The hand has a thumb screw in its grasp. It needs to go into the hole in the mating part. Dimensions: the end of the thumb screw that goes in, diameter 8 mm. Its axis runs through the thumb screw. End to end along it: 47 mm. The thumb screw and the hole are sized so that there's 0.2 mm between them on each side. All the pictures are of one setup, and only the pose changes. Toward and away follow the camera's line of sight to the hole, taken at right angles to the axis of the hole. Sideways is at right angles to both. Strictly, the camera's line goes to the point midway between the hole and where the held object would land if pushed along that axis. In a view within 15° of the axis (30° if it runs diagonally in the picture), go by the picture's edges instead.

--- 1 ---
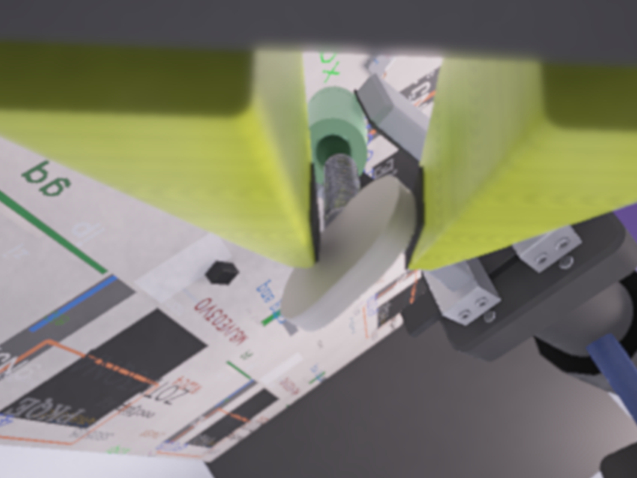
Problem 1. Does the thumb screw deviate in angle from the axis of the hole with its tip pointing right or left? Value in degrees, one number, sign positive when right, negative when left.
-1
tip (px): [340, 170]
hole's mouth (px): [333, 154]

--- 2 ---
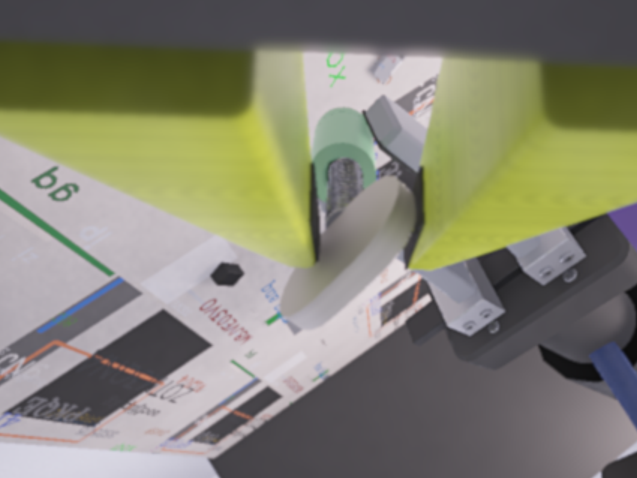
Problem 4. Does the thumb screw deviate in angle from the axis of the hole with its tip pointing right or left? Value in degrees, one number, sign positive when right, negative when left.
0
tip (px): [345, 173]
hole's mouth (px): [342, 176]

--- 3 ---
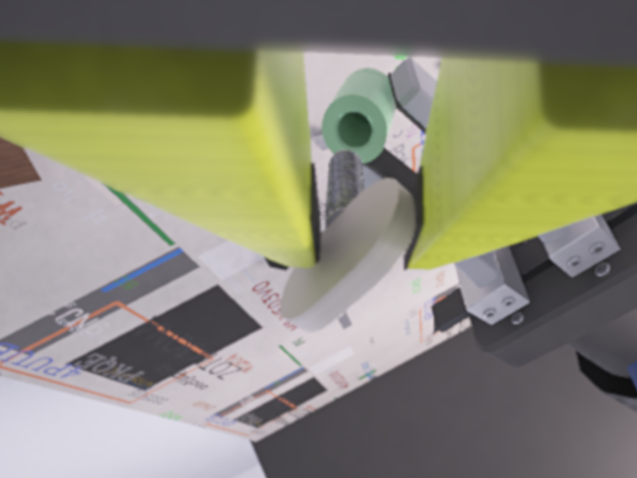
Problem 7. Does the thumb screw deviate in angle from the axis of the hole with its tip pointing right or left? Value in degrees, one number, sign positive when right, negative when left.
-9
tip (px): [345, 166]
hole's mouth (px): [354, 131]

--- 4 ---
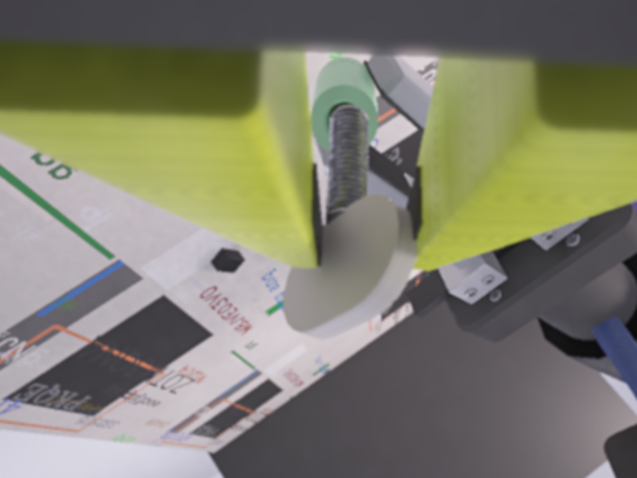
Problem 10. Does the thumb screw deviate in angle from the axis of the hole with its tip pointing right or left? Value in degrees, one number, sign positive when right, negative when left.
1
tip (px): [349, 120]
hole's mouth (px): [344, 122]
